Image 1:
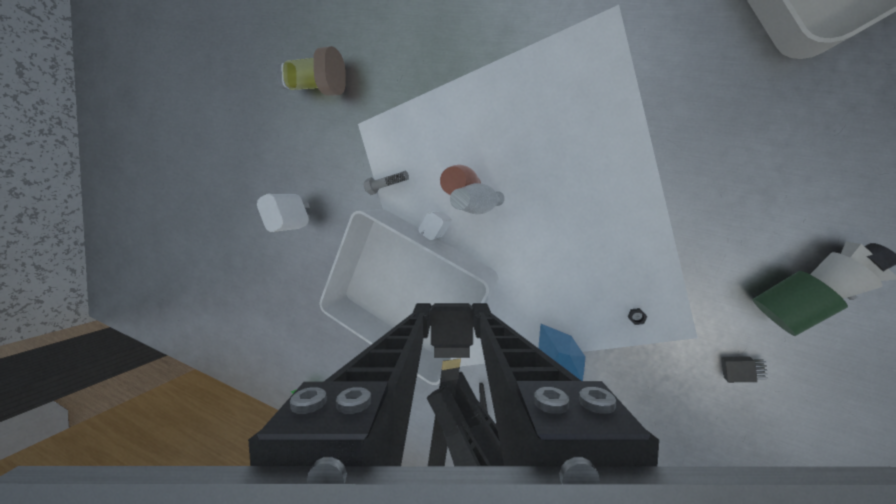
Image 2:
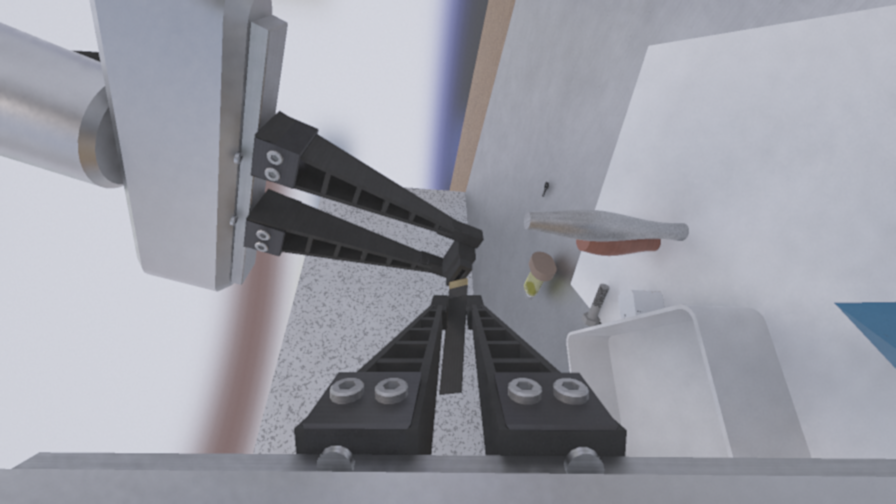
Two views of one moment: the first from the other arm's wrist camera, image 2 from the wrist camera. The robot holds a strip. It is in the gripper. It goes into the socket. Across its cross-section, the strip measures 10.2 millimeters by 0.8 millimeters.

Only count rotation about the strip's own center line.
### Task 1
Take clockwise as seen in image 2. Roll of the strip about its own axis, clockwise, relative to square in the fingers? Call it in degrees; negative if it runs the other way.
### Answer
-27
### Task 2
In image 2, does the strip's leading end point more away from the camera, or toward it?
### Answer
Away
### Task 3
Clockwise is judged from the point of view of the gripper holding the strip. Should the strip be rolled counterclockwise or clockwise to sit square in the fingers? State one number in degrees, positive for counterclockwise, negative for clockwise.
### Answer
-27
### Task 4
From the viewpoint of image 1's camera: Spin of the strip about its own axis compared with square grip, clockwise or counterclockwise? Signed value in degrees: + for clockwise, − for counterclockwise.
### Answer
27
